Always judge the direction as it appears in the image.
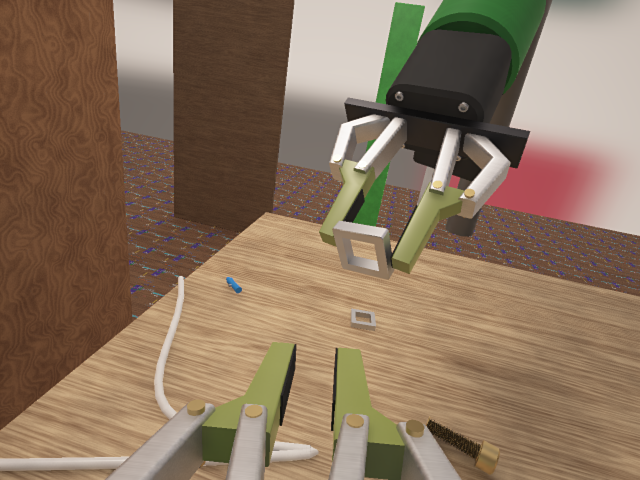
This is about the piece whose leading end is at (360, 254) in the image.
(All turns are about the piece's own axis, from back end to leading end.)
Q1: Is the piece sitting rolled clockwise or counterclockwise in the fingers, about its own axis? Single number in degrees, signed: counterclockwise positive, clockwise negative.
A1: 11.1
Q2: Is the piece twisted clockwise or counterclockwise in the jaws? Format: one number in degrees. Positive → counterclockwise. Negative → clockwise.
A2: 11.1
